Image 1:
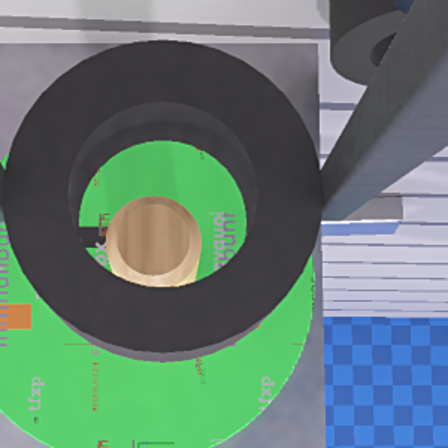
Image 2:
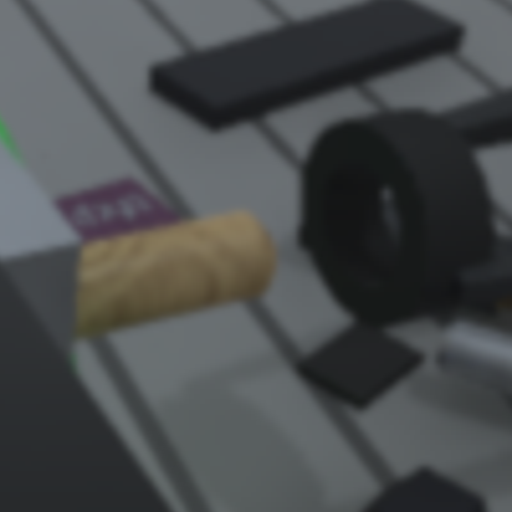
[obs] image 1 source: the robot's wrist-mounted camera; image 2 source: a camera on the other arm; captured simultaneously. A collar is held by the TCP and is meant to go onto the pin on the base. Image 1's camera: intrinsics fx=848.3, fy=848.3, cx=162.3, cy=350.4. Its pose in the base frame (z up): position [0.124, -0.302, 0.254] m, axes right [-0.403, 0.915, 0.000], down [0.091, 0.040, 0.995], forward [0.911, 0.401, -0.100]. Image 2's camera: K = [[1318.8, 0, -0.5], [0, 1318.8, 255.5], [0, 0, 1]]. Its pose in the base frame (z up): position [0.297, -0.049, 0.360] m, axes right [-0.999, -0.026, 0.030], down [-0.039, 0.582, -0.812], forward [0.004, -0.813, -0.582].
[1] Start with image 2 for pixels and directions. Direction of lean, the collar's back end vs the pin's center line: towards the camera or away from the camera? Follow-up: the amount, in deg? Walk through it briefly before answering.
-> Leading end at (359, 224)
10 mm back along its center line: (403, 214)
If it were straight, that would be at (403, 214)
The difference has a component of 0.1 px towards the camera
At about 3.25 px/mm, that's 0.1 / 3.25 = 0.0 mm
Its back end leans asin(0.0 / 10) = 0° that way
So: 0°

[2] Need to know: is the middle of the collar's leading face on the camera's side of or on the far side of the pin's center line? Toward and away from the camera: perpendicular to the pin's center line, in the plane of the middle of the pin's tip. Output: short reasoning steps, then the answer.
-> Image 2: leading end at (359, 224), pin at (258, 251)
Image 1: leading end at (162, 221), pin at (153, 239)
Let g be the gap along the axis, d the offset away from image 2's camera, and s the offset downward in image 2
s ≈ -0.7 mm
In image 2 it looks 19.2 mm out along the axis: 0.87 g - 0.5 d = 19.2
In image 1 it looks 2.4 mm out along the axis: 0.23 g + 0.67 d + 0.7 s = 2.4
Solving: g = 20.5 mm, d = -2.7 mm
So: camera's side
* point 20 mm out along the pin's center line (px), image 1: (151, 207)
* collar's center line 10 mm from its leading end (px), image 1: (162, 202)
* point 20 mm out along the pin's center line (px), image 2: (349, 230)
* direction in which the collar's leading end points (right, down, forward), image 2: [-0.93, 0.20, -0.32]
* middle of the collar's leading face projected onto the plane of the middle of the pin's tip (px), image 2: (264, 246)
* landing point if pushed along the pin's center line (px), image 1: (163, 253)
